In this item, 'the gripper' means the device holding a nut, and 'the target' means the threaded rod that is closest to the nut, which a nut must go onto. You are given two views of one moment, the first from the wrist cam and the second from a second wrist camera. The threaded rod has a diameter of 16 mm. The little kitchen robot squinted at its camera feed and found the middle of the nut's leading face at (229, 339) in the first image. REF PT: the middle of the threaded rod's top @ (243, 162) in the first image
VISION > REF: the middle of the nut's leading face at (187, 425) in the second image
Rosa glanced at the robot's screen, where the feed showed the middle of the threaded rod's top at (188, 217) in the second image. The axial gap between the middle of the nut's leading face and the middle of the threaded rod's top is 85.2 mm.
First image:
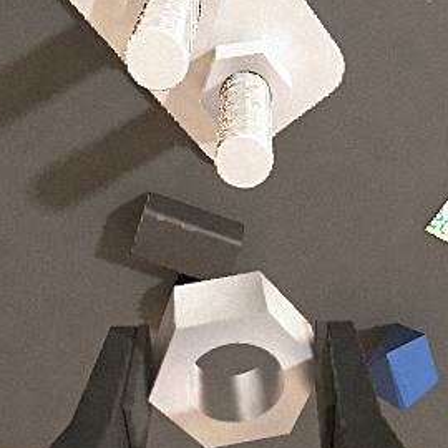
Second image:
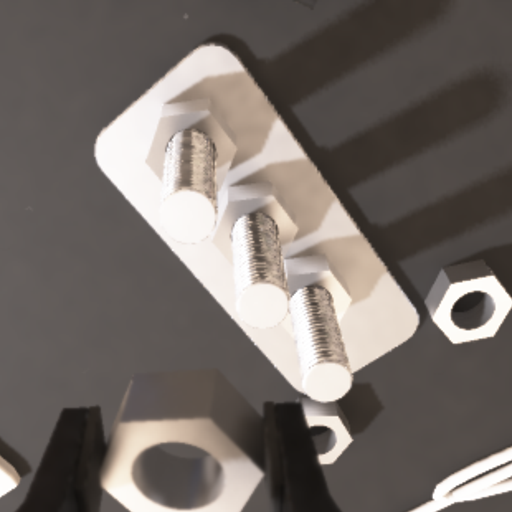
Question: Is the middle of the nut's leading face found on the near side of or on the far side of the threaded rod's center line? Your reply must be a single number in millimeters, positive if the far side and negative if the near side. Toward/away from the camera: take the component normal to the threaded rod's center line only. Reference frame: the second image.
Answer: 4.5

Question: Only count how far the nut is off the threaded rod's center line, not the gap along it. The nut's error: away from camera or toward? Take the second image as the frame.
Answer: Away from the camera.

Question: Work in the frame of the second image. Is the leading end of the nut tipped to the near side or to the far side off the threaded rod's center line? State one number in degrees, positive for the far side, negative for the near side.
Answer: -3.6

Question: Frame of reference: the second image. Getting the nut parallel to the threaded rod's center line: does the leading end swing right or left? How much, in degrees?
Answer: 5.8° left
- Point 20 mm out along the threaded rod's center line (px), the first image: (242, 196)
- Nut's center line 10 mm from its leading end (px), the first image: (234, 371)
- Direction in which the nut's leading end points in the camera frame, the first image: [-0.11, -0.58, 0.81]
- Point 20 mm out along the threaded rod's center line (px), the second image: (186, 250)
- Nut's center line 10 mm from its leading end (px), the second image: (180, 463)
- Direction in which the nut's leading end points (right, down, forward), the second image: [0.09, -0.67, 0.74]
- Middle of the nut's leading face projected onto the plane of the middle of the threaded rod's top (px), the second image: (193, 233)
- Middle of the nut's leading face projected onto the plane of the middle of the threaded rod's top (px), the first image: (238, 146)

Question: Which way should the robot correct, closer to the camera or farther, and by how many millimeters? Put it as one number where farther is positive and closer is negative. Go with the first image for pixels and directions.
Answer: +4.5 mm
